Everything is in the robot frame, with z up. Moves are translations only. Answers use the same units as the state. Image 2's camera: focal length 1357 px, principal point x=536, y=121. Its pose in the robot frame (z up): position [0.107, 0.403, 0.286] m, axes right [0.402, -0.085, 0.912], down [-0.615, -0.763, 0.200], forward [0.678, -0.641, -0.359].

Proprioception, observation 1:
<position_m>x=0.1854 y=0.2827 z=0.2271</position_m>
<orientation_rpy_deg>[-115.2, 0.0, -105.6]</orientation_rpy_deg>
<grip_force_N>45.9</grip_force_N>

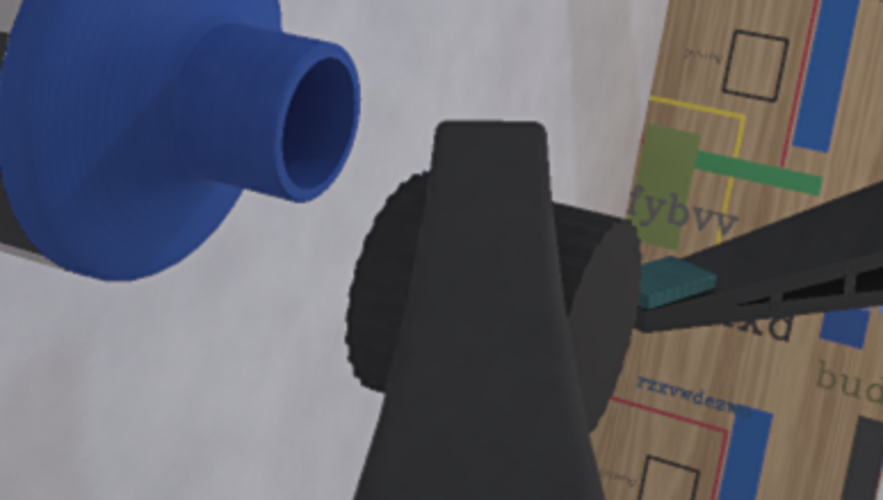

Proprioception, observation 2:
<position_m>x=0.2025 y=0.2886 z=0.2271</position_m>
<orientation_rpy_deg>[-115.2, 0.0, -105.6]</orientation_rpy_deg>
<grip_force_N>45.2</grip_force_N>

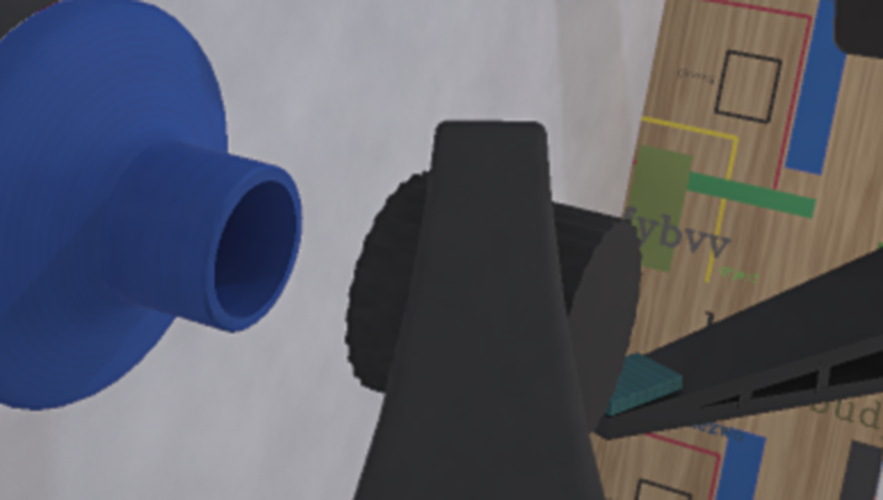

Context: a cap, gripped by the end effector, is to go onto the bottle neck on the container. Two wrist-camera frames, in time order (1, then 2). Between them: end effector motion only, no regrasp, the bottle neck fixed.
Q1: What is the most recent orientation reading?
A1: [-115.2, 0.0, -105.6]
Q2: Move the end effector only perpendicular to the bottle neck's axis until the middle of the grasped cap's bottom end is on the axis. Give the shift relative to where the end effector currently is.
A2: x=-0.0003 y=-0.0015 z=0.0000
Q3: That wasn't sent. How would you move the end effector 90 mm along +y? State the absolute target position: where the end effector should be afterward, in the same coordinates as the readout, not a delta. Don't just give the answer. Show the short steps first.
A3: Now at x=0.2025 y=0.2886 z=0.2271
Move by x=0.0000 y=0.0900 z=0.0000
x: 0.2025 + 0.0000 = 0.2025
y: 0.2886 + 0.0900 = 0.3786
z: 0.2271 + 0.0000 = 0.2271
Answer: x=0.2025 y=0.3786 z=0.2271
